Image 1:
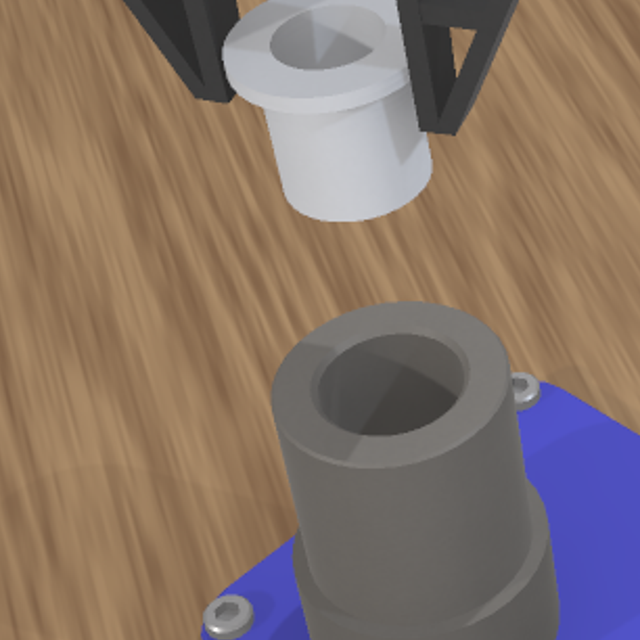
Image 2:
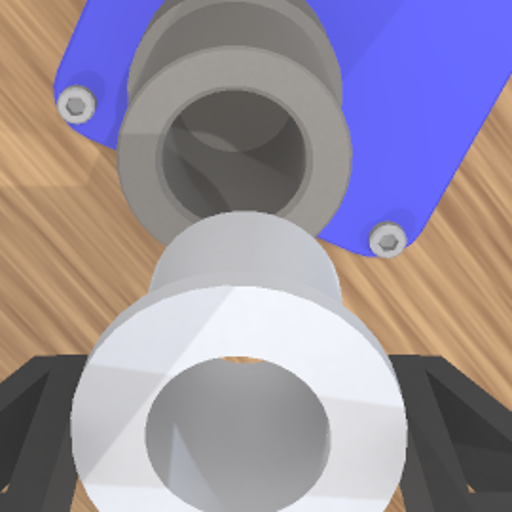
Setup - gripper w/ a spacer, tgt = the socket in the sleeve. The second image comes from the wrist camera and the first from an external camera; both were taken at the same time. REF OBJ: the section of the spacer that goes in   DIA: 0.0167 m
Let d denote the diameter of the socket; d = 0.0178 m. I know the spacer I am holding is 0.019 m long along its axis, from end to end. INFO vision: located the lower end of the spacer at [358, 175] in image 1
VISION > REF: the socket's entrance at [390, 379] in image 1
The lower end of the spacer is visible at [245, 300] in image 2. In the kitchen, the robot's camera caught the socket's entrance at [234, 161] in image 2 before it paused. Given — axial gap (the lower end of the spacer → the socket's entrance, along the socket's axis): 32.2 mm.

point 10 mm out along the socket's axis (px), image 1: [378, 318]
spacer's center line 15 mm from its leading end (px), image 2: [239, 405]
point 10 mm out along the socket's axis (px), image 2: [233, 194]
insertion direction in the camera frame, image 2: [0.00, -0.26, 0.97]
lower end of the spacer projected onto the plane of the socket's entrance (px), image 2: [243, 165]
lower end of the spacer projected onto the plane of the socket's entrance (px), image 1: [397, 383]

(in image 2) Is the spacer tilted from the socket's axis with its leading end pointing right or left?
right

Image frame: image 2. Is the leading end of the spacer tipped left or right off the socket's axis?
right

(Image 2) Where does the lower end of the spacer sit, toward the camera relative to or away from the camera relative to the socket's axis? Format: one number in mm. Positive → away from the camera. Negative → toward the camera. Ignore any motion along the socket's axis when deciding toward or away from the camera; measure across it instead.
0.5

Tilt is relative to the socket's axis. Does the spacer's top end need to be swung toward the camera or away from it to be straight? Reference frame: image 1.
The top end needs to be swung toward the camera.
